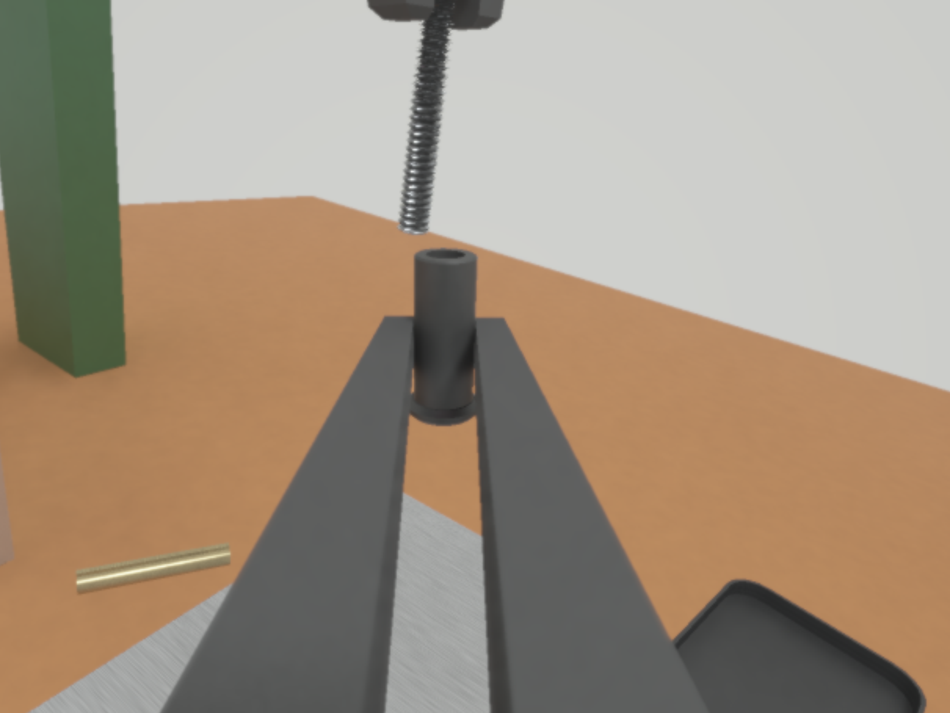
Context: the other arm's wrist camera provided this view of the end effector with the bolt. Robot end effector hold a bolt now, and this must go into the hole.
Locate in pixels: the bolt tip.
(412, 230)

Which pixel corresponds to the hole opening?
(445, 254)

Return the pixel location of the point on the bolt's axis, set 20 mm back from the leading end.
(426, 115)

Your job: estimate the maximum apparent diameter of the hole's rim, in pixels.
40

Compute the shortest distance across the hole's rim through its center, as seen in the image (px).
9

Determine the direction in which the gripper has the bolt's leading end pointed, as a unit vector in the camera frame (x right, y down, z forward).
[-0.14, 0.88, 0.46]

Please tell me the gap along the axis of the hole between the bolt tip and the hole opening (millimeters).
3.0

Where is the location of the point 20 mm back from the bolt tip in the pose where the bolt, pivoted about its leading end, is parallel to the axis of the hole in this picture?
(412, 113)

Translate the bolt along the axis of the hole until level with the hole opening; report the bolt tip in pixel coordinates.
(412, 246)

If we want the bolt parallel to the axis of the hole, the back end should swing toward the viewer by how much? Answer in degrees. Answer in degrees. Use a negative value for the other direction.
-6

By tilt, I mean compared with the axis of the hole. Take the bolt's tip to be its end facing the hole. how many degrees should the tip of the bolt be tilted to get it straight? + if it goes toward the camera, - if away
+6°

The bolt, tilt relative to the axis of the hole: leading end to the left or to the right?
Left

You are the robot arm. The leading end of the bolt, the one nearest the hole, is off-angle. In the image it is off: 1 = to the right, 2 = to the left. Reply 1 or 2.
2

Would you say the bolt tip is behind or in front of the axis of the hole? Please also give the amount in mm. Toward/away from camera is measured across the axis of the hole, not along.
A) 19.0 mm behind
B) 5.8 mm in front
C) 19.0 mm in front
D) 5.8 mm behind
D

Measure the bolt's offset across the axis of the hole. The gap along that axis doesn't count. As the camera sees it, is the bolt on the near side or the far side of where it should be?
the far side
